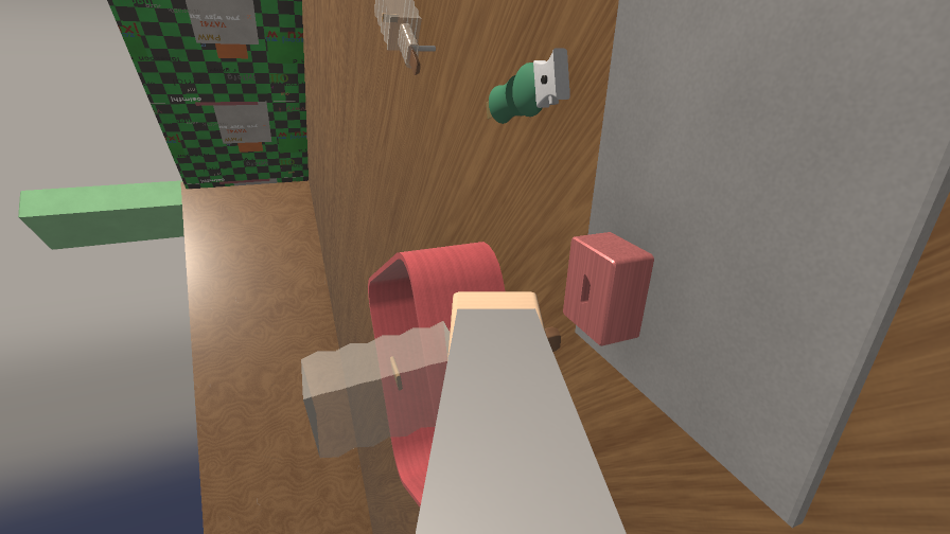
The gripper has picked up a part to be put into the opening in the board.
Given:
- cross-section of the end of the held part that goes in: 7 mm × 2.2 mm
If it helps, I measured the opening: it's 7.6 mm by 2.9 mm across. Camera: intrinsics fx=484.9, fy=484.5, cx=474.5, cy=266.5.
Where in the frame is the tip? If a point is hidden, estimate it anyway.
(558, 339)
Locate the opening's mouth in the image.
(585, 290)
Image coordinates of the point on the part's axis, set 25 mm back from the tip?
(459, 366)
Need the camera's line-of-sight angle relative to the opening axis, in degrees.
57
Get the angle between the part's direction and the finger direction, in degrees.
71
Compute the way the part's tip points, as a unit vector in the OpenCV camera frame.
[0.94, -0.20, 0.27]
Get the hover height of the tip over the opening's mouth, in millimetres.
6
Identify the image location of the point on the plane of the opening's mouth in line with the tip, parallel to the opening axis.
(580, 335)
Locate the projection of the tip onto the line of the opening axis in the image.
(563, 294)
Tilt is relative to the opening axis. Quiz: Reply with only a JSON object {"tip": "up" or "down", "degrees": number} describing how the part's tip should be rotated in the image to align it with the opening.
{"tip": "down", "degrees": 3}
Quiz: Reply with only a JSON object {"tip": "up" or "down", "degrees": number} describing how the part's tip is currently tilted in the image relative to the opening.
{"tip": "up", "degrees": 3}
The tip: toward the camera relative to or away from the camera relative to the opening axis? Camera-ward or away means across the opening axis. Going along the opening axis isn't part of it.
Away
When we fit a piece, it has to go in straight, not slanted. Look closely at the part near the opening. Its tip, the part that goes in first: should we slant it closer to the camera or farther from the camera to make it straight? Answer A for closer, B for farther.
B
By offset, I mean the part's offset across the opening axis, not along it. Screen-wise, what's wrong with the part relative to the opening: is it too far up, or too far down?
It's too far down on the screen.
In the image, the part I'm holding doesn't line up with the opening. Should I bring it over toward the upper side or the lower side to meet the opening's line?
upper
